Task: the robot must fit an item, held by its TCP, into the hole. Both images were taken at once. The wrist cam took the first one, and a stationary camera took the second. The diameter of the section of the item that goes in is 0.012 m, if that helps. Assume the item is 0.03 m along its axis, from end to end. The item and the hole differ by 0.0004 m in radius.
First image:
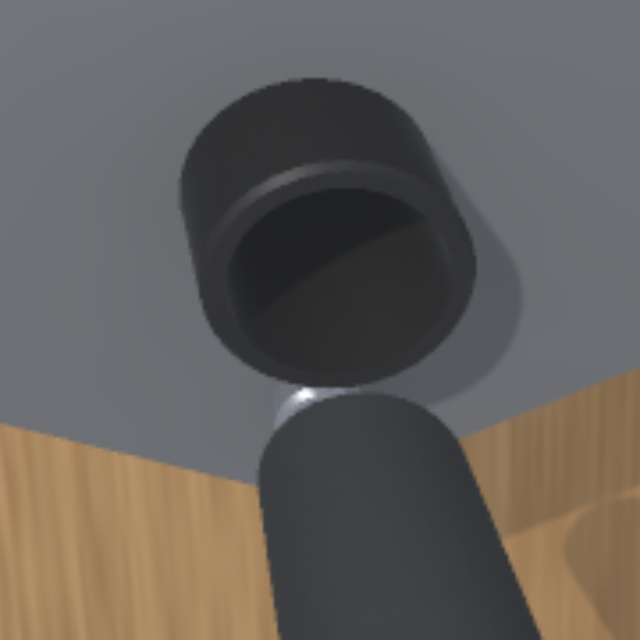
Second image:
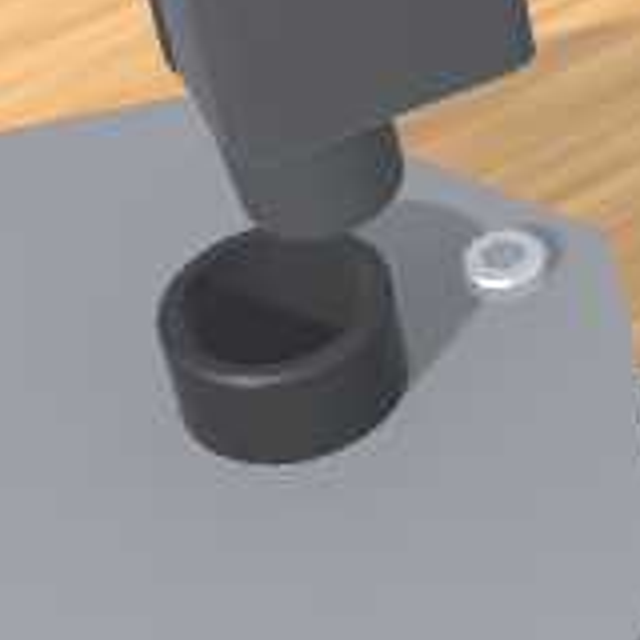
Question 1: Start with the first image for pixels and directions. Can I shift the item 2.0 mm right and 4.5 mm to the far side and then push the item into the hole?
No. That move goes the wrong way. Tilt the item's back end 4.7 degrees to the far side, pivoting on its tip. Shift the item 2.0 mm right and 4.5 mm to the near side. Then guide it straight in.
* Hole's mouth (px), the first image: (338, 282)
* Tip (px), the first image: (363, 482)
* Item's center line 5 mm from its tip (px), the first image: (386, 565)
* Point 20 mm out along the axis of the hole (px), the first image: (453, 623)
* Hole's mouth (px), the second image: (273, 298)
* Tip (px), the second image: (322, 180)
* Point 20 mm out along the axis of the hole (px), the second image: (216, 70)
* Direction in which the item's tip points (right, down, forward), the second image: [0.08, 0.72, 0.69]
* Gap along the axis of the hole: 8.5 mm
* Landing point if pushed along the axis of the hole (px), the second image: (344, 274)
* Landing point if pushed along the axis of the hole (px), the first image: (323, 352)
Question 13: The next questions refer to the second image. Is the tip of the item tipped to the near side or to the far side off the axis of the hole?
Far side
